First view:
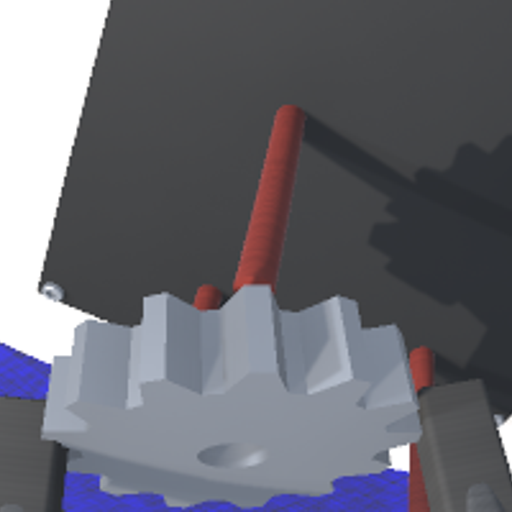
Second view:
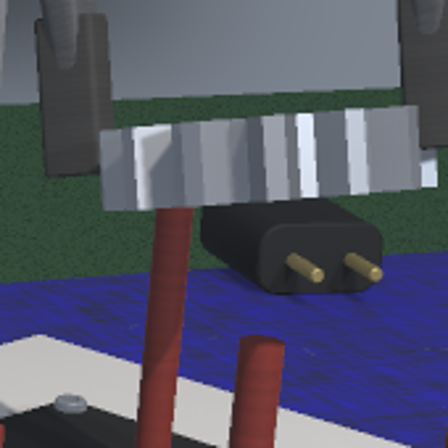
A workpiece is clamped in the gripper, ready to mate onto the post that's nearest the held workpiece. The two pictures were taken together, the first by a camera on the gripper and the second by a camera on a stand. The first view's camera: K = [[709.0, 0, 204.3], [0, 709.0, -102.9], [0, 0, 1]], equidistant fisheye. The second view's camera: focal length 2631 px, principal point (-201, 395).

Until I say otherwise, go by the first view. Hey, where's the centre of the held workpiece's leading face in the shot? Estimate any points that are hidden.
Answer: (230, 382)
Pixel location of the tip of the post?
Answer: (254, 290)
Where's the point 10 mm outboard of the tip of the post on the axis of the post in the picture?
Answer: (244, 332)
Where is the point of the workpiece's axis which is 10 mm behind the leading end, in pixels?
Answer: (233, 442)
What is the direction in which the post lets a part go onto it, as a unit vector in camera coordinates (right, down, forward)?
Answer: [0.21, -0.24, 0.95]
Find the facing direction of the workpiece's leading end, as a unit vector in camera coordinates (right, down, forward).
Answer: [-0.01, -0.39, 0.92]
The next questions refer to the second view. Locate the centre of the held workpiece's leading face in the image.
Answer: (268, 198)
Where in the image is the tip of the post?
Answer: (262, 341)
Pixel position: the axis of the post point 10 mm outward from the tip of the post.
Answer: (268, 279)
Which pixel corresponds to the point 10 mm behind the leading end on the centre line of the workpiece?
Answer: (264, 132)
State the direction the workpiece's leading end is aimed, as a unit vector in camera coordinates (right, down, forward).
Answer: [0.08, 0.99, 0.08]
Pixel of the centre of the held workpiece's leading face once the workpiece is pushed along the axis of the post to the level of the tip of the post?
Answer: (252, 347)
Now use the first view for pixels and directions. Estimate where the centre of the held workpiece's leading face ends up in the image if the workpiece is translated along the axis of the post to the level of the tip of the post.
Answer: (256, 274)
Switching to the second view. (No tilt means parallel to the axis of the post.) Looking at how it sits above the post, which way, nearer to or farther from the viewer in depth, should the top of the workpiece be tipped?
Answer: Toward the viewer
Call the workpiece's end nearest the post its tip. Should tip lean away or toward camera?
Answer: away
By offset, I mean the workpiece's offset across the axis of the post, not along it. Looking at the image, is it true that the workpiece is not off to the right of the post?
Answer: Yes
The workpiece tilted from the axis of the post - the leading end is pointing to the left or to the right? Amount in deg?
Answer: 9.5 degrees right
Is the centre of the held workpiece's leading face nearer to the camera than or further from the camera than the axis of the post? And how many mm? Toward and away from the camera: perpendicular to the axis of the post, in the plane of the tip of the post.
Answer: 3.7 mm nearer
